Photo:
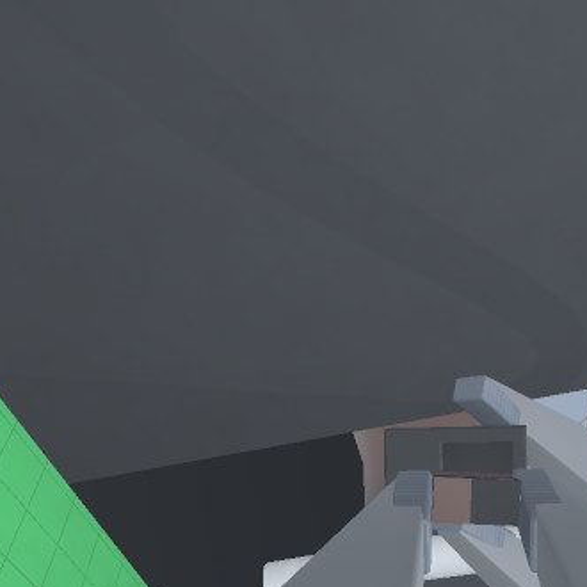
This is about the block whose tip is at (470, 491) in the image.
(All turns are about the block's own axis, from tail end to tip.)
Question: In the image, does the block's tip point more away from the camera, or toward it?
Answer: Away
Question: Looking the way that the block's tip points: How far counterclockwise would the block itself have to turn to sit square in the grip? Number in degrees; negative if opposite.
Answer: +4
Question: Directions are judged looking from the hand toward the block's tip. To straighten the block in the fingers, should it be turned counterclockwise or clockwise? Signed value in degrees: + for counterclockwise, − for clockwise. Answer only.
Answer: +4
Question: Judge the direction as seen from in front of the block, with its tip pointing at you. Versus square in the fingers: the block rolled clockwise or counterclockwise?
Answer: Counterclockwise
